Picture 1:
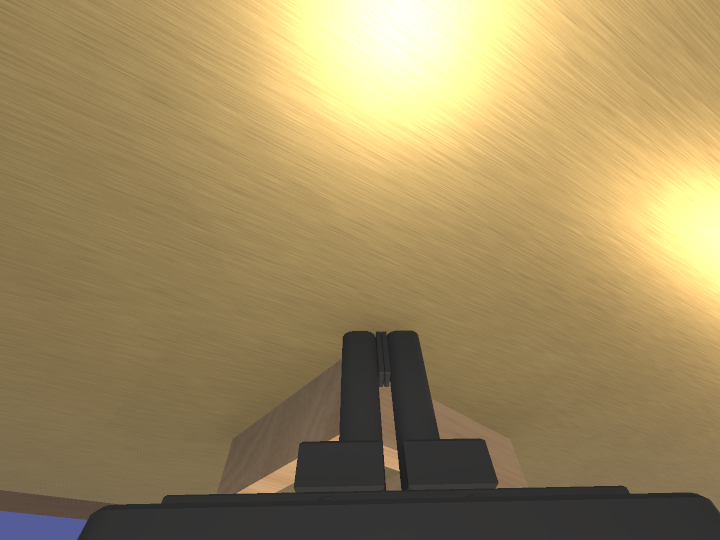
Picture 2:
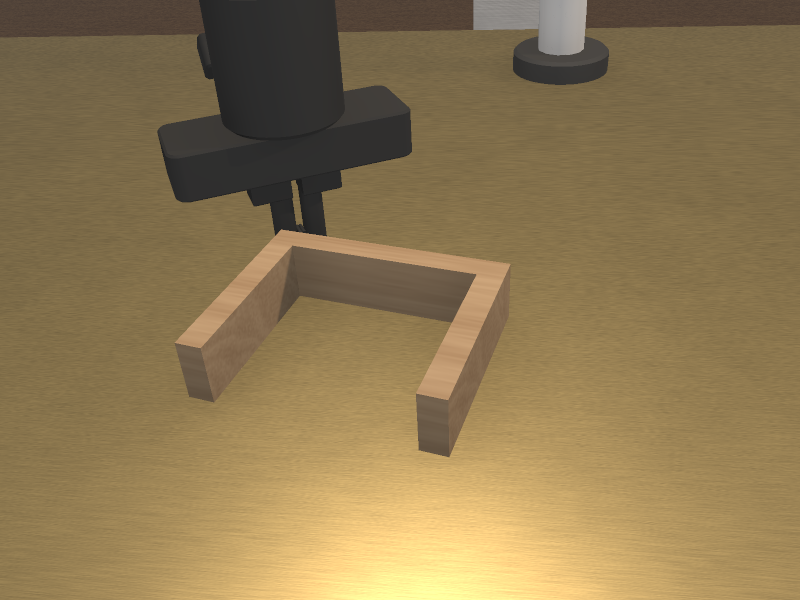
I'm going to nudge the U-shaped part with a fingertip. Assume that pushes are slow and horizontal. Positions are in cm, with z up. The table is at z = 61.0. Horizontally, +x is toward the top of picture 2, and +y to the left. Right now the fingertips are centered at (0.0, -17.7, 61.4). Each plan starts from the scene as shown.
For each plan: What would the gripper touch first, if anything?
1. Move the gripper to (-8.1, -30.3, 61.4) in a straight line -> The U-shaped part
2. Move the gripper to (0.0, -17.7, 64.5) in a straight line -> Nothing
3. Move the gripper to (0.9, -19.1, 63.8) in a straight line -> Nothing
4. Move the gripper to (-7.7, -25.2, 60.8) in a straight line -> The U-shaped part
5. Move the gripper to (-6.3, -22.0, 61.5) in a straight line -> The U-shaped part
